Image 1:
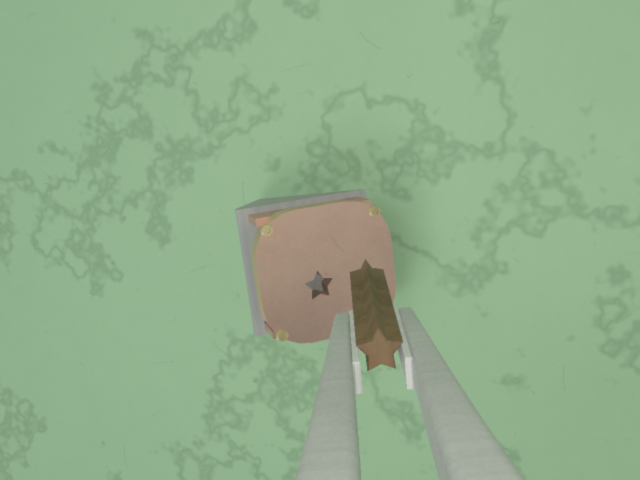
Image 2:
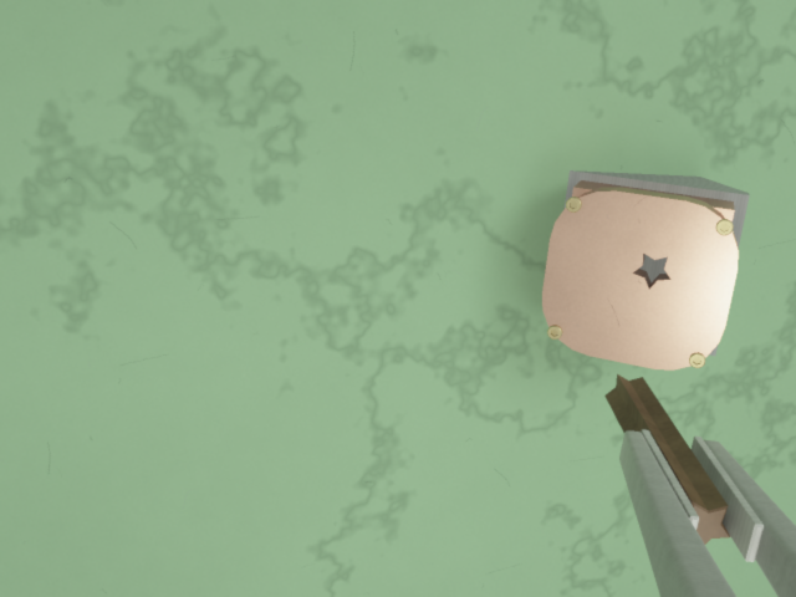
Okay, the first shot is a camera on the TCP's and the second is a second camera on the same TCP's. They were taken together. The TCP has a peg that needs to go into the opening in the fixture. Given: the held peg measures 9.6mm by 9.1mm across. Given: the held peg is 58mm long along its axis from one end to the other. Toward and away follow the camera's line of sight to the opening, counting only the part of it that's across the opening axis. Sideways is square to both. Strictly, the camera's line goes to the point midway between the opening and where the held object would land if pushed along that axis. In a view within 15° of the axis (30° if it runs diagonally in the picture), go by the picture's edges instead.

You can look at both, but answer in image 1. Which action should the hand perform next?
Tilt the peg's back end 13° up in the image and 13° away from the camera, pivoting on its tip. Move the peg 10.8 mm down in the image and 10.2 mm away from the camera. Then slide it straight in.
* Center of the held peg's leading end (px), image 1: [366, 275]
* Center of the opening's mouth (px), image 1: [319, 285]
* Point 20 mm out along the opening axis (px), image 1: [336, 297]
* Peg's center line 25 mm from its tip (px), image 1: [371, 302]
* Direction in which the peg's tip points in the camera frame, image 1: [0.01, -0.21, 0.98]
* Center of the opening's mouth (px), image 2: [652, 270]
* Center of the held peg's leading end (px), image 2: [626, 391]
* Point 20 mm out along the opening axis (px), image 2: [647, 288]
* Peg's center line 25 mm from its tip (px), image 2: [654, 439]
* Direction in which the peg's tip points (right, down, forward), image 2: [0.03, -0.27, 0.96]
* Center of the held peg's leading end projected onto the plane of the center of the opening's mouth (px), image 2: [646, 319]
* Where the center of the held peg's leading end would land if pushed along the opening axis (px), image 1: [312, 246]
